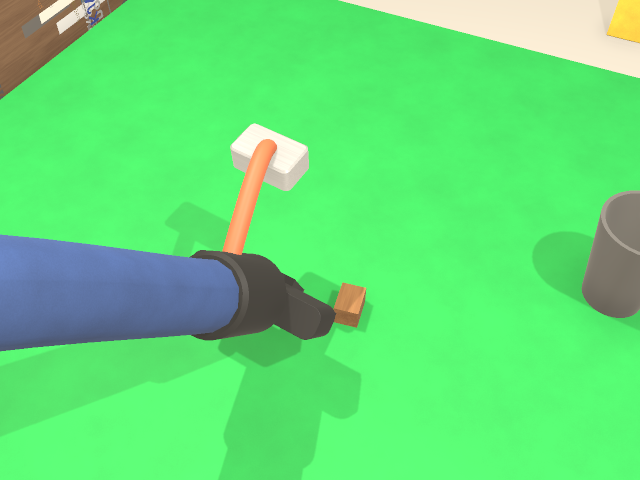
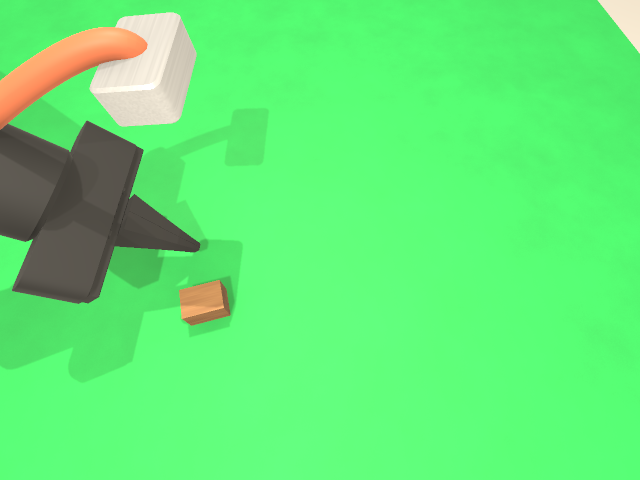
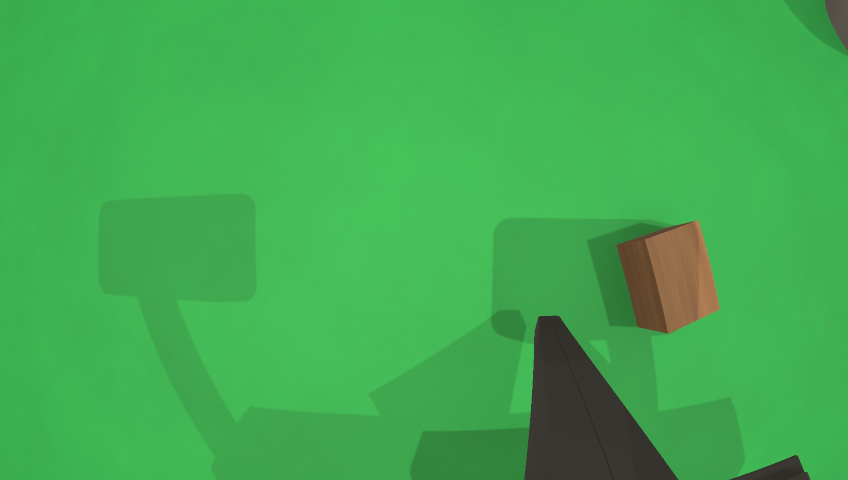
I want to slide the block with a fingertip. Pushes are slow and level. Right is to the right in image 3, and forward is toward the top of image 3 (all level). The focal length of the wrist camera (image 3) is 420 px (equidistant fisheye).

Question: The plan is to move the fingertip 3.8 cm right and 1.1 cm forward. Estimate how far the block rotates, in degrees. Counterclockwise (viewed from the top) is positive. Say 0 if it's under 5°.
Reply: 0

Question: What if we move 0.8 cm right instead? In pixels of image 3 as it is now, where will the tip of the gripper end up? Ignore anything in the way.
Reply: (569, 320)
